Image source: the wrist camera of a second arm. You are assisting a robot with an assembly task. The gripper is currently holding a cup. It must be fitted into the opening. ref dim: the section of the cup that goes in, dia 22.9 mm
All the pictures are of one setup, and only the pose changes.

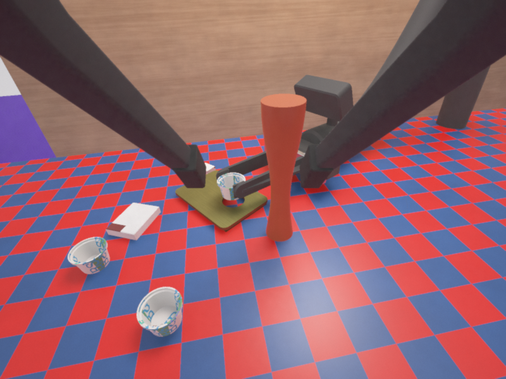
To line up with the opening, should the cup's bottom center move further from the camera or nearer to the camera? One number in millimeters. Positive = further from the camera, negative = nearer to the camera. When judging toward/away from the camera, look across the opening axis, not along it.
0

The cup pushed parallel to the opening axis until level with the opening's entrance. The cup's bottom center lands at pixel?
(233, 200)

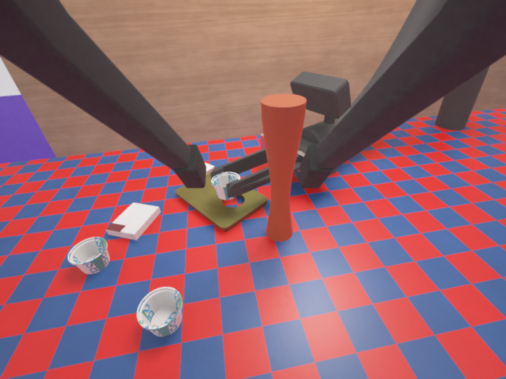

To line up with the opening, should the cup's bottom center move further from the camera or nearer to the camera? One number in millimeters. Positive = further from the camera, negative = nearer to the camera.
6

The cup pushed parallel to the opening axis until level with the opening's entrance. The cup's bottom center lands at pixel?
(229, 203)

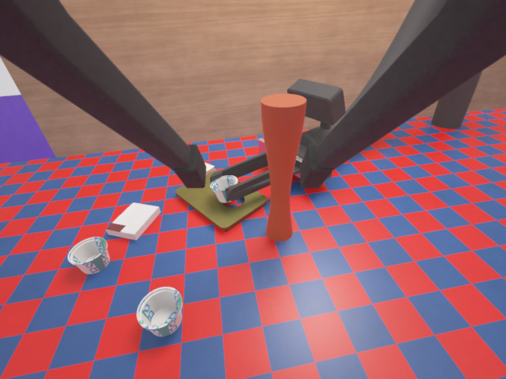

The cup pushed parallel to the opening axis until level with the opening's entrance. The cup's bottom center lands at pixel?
(228, 200)

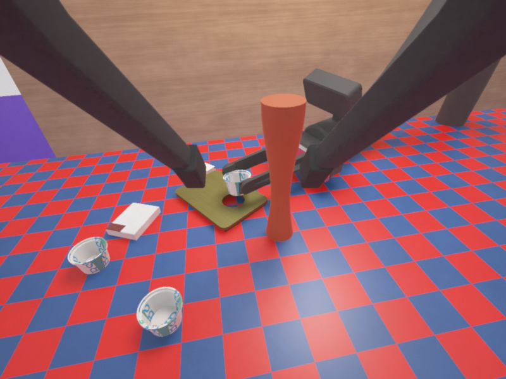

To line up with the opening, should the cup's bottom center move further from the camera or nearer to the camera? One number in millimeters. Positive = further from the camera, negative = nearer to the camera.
-4

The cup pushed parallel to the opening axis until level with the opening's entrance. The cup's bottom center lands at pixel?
(239, 197)
